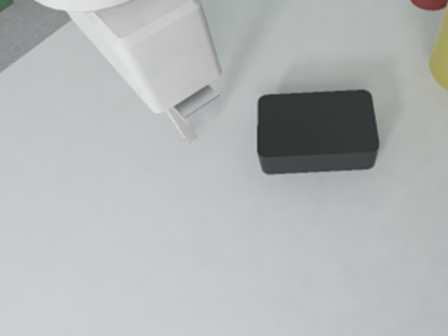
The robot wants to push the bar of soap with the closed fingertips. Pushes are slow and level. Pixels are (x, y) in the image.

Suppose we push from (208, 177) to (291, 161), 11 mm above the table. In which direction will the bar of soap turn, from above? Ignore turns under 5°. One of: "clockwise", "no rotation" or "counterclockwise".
counterclockwise
